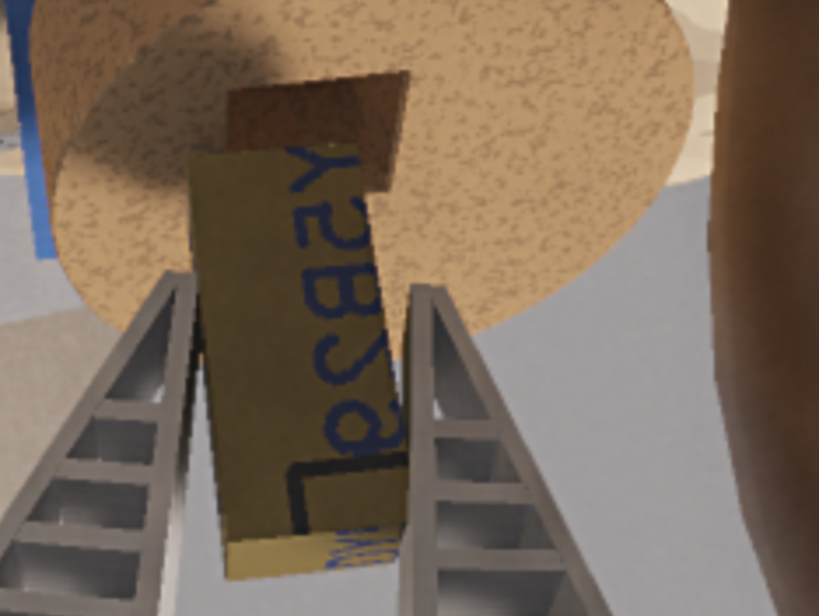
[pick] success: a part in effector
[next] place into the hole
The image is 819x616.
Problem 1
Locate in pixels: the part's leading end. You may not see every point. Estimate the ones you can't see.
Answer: [268, 188]
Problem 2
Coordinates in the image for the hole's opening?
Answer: [312, 143]
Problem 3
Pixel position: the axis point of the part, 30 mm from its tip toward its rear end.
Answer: [306, 474]
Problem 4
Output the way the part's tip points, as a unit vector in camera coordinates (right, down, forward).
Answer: [-0.13, -0.85, 0.51]
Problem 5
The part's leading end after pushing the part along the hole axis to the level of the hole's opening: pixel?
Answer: [259, 152]
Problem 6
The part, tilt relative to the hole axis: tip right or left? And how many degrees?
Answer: Right, 6 degrees
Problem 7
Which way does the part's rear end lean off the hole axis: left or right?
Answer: Left
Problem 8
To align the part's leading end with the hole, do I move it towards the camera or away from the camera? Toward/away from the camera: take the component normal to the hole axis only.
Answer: Away
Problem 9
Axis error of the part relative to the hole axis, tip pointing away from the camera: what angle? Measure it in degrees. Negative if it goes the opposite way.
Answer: -11
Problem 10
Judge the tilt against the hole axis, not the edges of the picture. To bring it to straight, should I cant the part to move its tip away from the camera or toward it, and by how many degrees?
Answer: Tip away from the camera, 11°
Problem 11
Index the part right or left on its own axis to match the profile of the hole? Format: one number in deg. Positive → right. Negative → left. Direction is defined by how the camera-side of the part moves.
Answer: 2
